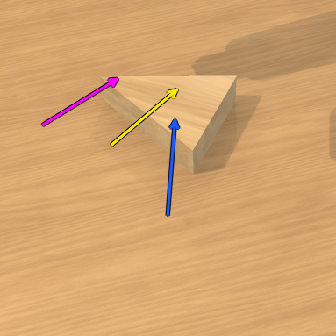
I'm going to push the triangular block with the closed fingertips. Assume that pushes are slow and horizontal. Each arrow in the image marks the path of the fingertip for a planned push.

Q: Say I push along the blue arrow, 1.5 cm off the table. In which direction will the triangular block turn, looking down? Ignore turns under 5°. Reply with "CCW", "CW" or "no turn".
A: CCW
